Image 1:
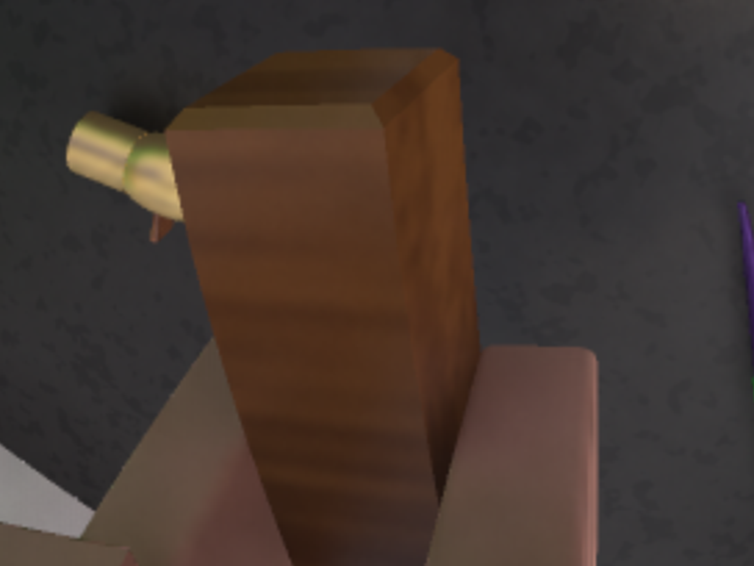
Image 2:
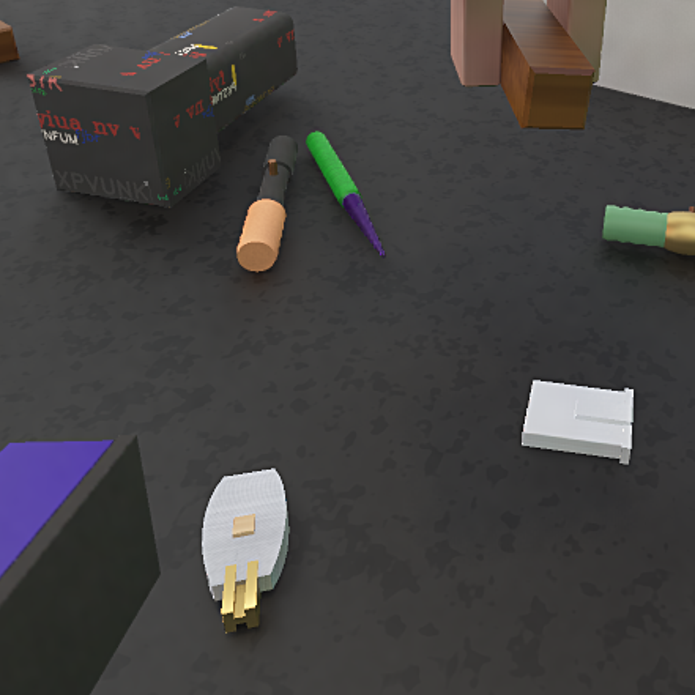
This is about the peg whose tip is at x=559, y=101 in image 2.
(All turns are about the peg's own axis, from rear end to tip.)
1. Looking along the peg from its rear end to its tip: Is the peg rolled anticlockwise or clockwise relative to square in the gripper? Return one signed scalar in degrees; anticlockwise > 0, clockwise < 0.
4
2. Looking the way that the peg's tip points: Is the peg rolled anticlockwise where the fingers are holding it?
Yes
